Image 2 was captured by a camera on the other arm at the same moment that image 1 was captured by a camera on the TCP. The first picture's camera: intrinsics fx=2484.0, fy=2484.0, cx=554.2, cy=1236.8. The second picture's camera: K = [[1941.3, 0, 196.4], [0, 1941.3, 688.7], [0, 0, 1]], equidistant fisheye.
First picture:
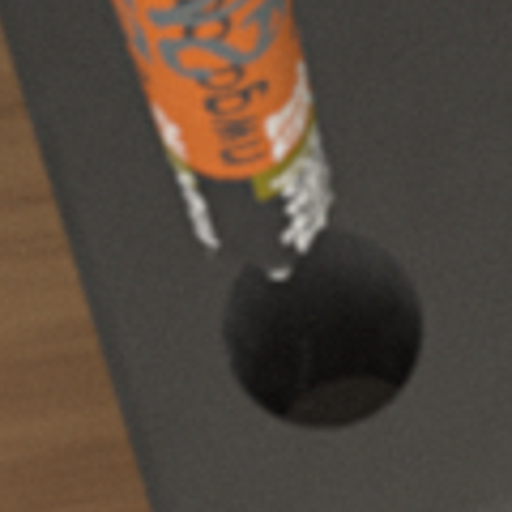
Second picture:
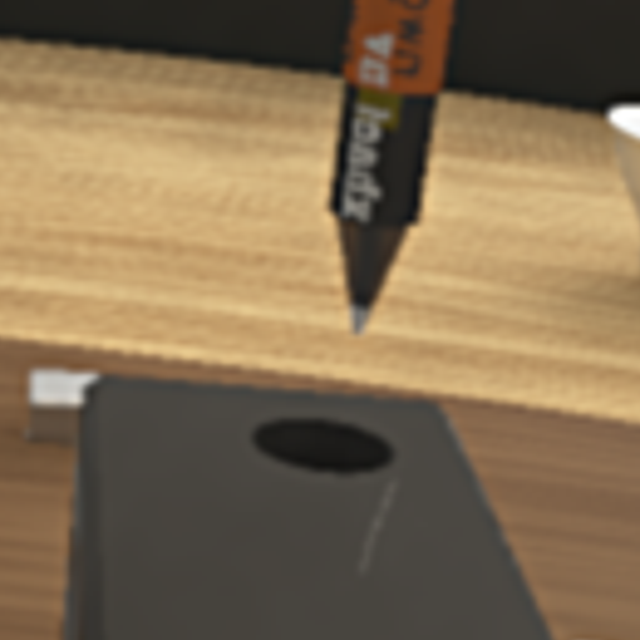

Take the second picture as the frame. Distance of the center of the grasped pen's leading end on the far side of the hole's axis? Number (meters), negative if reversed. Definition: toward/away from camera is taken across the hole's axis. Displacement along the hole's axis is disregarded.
0.000
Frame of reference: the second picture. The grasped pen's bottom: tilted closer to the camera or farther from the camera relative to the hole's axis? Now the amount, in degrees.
0 deg
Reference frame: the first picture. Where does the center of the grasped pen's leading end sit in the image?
(280, 271)
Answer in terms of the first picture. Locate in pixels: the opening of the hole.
(322, 328)
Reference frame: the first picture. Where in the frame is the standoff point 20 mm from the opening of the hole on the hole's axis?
(298, 231)
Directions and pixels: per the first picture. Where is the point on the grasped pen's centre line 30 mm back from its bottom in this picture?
(229, 92)
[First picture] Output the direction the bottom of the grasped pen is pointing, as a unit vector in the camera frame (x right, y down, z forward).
[0.00, 0.00, 1.00]
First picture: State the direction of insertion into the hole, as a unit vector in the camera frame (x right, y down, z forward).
[0.00, 0.00, 1.00]
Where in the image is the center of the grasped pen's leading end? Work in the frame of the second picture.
(357, 334)
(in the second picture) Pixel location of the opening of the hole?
(323, 445)
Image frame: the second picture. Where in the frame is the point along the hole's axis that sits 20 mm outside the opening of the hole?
(345, 279)
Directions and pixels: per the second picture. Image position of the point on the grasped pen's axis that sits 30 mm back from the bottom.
(393, 74)
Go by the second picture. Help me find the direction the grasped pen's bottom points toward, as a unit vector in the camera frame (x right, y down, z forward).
[-0.10, 0.87, 0.49]
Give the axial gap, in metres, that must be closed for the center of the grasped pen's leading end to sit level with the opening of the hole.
0.014 m
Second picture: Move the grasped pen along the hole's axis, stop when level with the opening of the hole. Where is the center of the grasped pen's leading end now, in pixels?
(341, 446)
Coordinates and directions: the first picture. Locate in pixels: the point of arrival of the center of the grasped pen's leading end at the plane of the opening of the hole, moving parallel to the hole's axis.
(298, 335)
